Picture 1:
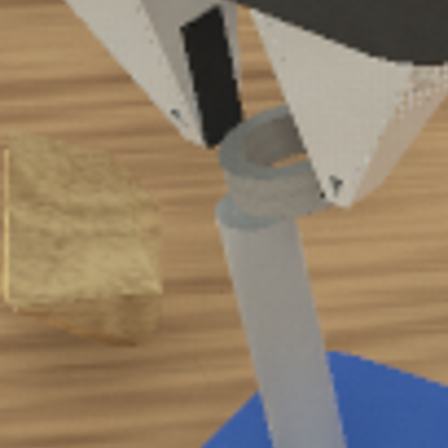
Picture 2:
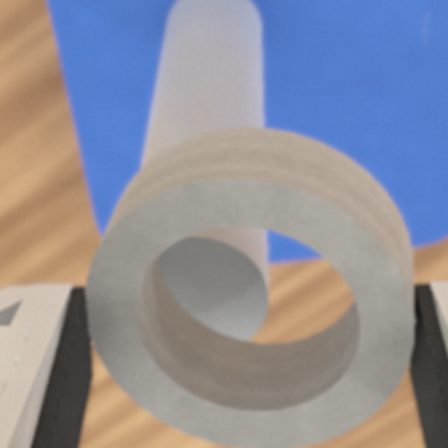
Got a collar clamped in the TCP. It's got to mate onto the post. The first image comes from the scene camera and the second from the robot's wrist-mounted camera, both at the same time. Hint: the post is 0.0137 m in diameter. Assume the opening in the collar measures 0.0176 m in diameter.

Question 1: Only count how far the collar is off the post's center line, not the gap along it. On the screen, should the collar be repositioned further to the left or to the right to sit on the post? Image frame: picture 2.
It should be repositioned further to the left.

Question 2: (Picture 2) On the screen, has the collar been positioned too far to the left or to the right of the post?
It has been positioned too far to the right.

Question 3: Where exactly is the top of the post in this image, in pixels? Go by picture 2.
[193, 300]

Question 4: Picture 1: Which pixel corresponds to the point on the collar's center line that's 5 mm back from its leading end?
[294, 154]

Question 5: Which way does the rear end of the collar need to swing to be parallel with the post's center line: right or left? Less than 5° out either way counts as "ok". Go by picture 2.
right

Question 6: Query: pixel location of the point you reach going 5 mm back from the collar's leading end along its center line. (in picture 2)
[251, 297]

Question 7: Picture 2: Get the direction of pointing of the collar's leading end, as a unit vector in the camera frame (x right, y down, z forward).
[0.12, -0.37, 0.92]

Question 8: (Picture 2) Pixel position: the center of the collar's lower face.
[259, 259]

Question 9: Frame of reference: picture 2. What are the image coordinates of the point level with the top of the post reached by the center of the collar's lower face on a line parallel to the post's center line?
[259, 232]

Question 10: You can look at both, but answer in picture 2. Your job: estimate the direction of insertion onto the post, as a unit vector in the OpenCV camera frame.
[-0.02, -0.38, 0.93]

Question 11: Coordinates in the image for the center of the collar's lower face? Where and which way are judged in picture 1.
[302, 178]

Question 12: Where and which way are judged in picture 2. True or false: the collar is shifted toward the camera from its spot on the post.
True

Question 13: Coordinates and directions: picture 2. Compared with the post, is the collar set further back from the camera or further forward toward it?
Further forward

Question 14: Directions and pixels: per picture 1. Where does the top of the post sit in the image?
[254, 206]

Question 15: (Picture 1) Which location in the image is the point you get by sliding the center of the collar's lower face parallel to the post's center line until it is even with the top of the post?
[306, 196]

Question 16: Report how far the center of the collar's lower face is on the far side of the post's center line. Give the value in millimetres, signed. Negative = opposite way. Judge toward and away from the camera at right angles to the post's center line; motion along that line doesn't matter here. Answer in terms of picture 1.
0

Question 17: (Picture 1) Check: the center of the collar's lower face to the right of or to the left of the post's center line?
right

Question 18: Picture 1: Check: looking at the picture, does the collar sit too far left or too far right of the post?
Too far right
